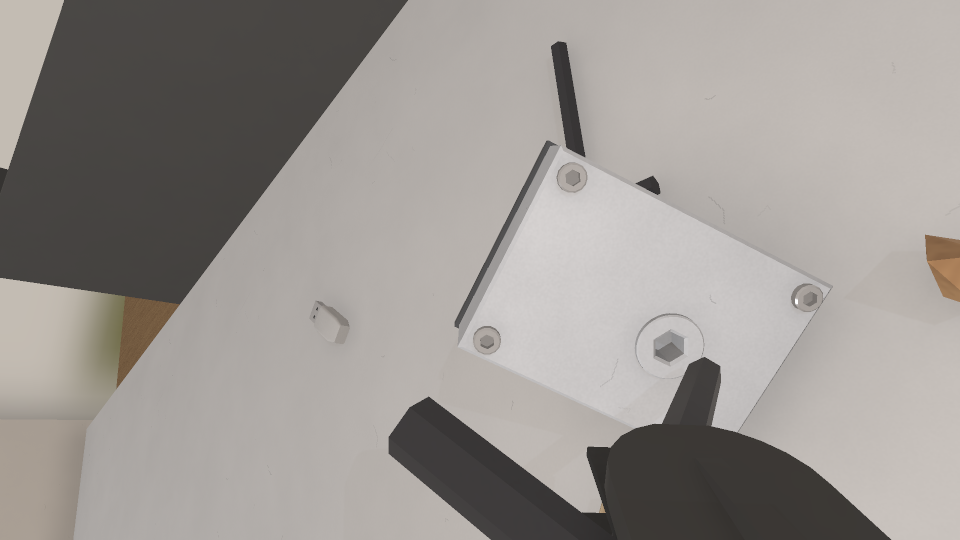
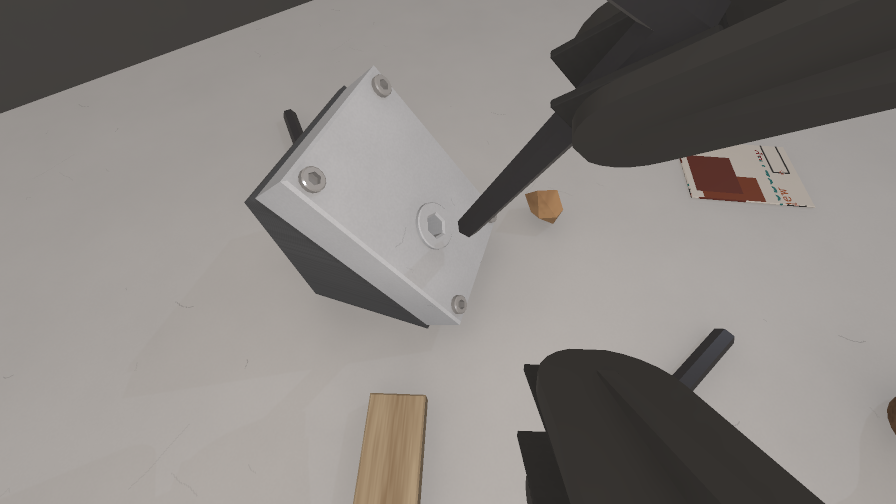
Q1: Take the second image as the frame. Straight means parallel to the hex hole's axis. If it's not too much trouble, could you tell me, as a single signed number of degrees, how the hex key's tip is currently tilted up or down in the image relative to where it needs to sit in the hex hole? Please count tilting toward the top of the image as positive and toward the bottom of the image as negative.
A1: -16°

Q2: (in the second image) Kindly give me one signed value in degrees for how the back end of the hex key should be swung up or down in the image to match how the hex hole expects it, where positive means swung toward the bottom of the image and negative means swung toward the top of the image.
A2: +16°

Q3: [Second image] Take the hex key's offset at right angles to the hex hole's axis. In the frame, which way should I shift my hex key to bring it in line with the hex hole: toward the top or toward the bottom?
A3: top

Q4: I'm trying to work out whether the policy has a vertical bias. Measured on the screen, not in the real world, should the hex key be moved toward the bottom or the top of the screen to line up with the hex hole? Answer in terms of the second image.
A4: Top

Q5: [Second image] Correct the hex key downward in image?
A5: No

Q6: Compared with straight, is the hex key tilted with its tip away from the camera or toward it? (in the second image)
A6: It's tilted with its tip away from the camera.

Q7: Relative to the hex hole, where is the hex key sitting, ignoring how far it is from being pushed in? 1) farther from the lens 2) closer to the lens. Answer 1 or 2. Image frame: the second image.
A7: 1

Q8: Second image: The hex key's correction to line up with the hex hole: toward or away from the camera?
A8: Toward
